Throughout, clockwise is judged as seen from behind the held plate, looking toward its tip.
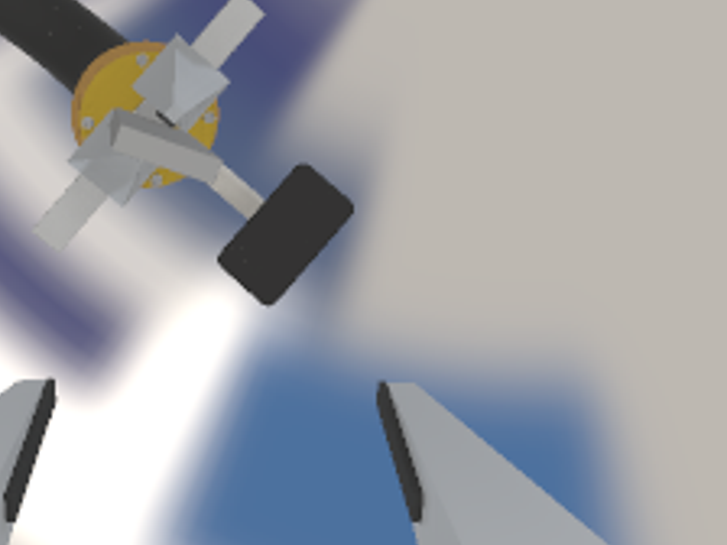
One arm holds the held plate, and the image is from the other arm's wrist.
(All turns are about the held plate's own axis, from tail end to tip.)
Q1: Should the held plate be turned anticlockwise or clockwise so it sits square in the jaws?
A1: Anticlockwise
